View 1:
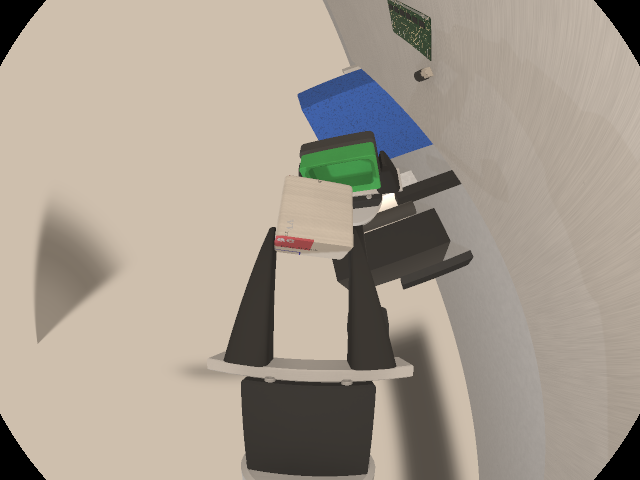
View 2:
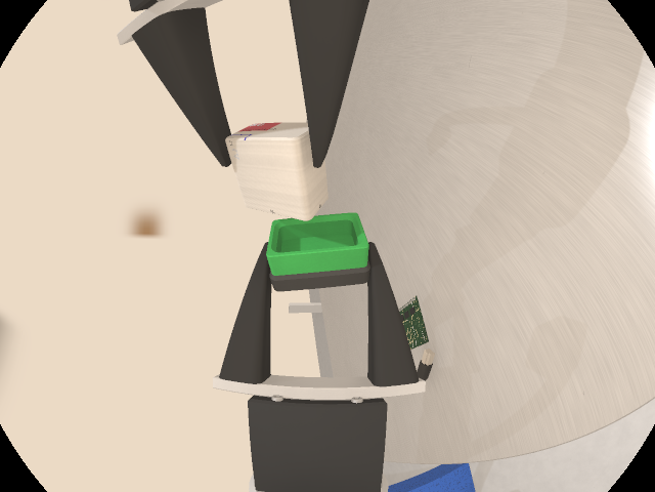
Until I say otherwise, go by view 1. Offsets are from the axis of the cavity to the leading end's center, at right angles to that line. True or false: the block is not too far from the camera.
True
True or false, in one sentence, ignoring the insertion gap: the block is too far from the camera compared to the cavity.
False, it is not too far from the camera.
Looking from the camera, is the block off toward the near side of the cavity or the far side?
Near side
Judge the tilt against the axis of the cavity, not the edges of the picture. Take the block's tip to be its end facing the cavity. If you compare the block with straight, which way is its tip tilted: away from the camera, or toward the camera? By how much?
Toward the camera, 5 degrees
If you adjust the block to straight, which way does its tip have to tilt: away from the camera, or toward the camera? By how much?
Away from the camera, 5 degrees
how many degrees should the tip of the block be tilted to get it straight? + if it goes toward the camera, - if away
-5°
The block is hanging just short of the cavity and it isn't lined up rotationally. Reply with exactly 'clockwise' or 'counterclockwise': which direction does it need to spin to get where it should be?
counterclockwise
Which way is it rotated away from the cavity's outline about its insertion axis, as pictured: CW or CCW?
CW
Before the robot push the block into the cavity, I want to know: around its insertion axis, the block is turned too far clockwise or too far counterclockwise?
Too far clockwise
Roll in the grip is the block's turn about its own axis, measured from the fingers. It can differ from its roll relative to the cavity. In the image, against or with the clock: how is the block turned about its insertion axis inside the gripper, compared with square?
with the clock
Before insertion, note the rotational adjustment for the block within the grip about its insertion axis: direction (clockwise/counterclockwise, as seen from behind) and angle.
Counterclockwise, 12°
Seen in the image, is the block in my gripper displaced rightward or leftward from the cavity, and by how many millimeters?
Leftward, 14.6 mm
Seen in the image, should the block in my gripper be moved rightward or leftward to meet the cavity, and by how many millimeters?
Rightward, 14.6 mm
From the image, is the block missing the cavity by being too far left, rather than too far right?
Yes
